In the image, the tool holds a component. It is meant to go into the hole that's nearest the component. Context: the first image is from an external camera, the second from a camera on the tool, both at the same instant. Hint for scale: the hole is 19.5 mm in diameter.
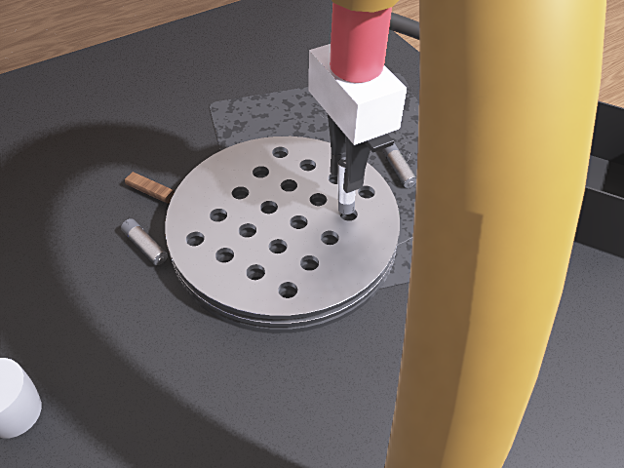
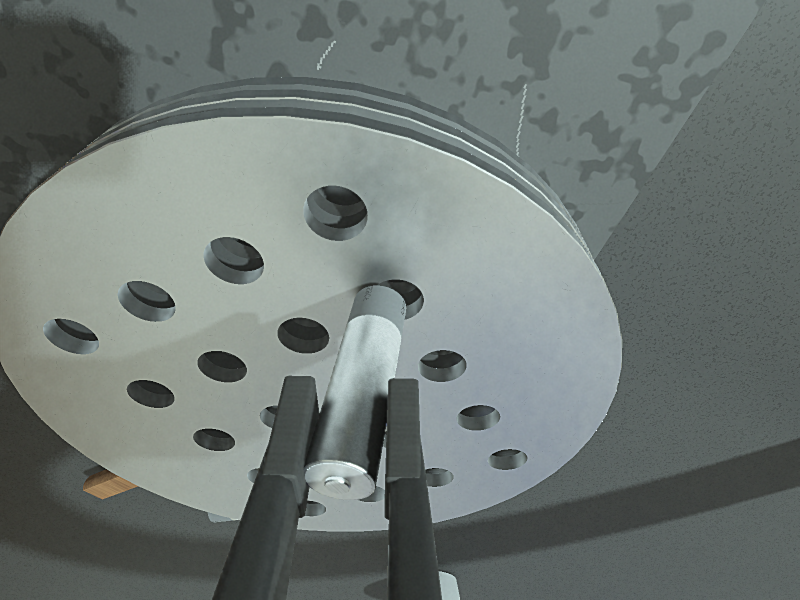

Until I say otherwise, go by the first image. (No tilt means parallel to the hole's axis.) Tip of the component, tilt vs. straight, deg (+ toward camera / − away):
6°
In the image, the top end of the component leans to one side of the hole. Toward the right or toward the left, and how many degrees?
Toward the left, 3°
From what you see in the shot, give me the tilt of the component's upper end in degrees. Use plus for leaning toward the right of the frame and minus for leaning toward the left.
-3°
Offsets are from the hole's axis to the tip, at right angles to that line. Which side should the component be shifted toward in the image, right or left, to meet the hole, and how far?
Right, 2.9 mm
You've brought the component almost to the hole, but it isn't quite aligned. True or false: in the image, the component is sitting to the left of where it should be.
True
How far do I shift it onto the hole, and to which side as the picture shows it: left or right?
2.9 mm to the right
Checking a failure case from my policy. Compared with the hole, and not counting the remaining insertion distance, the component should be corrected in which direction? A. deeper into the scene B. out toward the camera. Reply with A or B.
B
